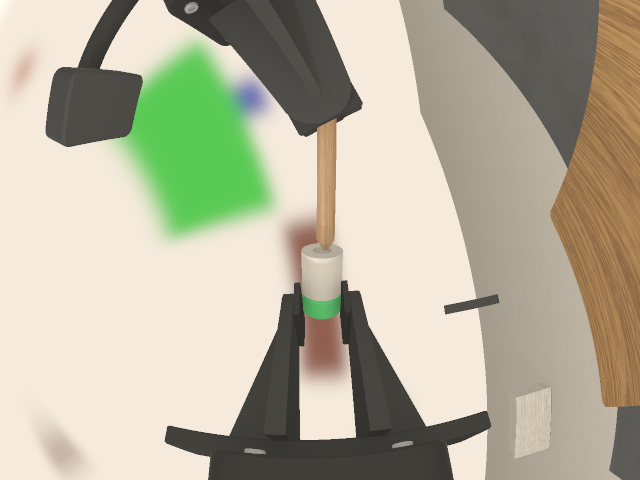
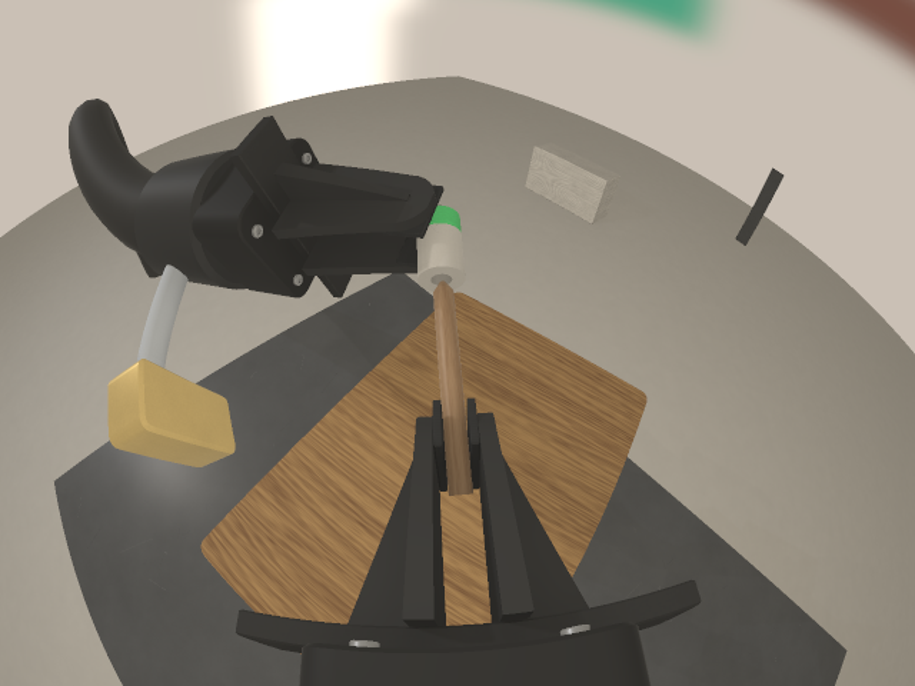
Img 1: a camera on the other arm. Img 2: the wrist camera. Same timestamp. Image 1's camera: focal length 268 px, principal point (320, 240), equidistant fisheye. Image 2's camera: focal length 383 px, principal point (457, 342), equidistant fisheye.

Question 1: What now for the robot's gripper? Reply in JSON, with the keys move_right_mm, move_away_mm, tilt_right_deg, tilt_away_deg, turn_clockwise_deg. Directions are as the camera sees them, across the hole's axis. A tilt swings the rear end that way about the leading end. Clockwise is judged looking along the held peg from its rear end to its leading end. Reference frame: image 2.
{"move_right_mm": -0.3, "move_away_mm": -1.2, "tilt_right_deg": -1, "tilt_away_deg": 0, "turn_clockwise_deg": 0}
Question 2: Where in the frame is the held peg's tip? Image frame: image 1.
(325, 249)
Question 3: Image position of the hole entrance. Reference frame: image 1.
(322, 250)
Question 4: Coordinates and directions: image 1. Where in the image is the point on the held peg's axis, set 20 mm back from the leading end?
(326, 197)
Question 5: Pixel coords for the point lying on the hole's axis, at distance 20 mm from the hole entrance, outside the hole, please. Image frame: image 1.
(322, 198)
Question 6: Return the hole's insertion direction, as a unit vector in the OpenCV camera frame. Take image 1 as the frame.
[-0.01, 0.94, 0.33]
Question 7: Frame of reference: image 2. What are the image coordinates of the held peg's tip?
(442, 282)
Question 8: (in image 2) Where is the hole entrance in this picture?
(441, 279)
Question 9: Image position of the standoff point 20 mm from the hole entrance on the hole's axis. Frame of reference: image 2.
(444, 335)
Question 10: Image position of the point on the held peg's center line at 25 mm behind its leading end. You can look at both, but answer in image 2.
(448, 352)
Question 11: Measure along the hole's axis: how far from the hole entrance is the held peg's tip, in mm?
0.2 mm
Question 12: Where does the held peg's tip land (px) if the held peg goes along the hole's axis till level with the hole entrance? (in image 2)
(442, 281)
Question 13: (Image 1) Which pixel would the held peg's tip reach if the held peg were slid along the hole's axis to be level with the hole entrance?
(325, 250)
